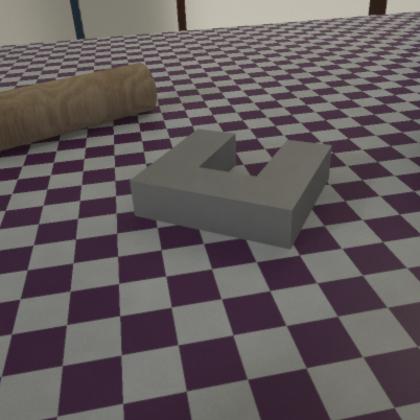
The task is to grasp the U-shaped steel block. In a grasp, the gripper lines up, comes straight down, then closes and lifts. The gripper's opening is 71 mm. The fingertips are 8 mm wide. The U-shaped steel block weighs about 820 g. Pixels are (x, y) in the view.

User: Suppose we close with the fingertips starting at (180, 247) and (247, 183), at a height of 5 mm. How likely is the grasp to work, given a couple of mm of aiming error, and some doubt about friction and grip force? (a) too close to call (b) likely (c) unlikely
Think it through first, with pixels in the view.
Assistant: Way in: clear.
The fingers overlap it by 17 mm from their tips.
Width at the pads: 26 mm
Once gripped, the pads press on it head-on.
Weight: about 820 g
Center of mass: (233, 182), 23 mm horizontally from the middle of where it's gripped
The pads can hold that.
Answer: b
